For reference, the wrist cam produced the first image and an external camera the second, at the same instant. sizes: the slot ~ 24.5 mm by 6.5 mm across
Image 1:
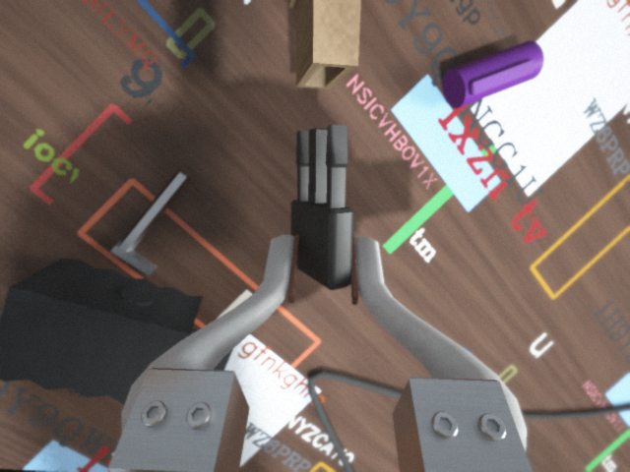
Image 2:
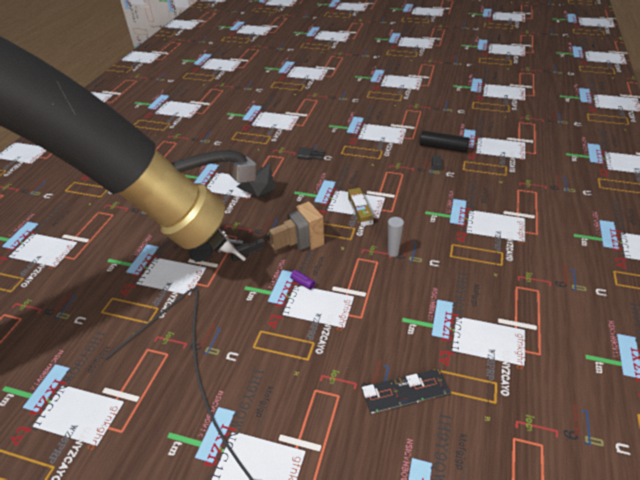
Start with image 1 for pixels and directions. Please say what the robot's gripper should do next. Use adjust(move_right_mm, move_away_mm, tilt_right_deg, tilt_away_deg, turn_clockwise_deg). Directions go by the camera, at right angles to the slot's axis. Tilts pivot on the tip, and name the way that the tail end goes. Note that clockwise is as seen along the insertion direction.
adjust(0.5, -0.1, 0, 2, -18)

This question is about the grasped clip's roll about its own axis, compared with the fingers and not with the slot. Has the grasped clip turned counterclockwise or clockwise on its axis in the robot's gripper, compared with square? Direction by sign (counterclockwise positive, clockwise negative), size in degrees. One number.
-31

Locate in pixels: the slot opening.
(322, 77)

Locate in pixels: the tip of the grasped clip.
(320, 128)

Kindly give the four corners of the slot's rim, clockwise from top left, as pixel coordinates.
(320, 65), (346, 67), (324, 87), (304, 85)

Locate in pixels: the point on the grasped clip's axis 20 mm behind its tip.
(319, 198)

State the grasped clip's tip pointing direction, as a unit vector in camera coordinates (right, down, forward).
[0.01, -0.98, -0.22]

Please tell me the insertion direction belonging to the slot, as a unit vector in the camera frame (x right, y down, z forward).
[0.01, -0.97, -0.25]

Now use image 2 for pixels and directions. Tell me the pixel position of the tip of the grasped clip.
(263, 243)

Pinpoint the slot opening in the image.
(272, 240)

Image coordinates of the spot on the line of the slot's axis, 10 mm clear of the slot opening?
(265, 242)

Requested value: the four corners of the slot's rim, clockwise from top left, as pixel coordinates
(270, 232), (272, 234), (274, 248), (271, 245)

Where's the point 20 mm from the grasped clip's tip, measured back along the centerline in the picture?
(249, 248)

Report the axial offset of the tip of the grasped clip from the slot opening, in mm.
13

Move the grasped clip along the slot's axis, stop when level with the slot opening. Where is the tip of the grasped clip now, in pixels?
(271, 240)

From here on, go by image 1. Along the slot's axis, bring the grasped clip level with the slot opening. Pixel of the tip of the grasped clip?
(321, 77)
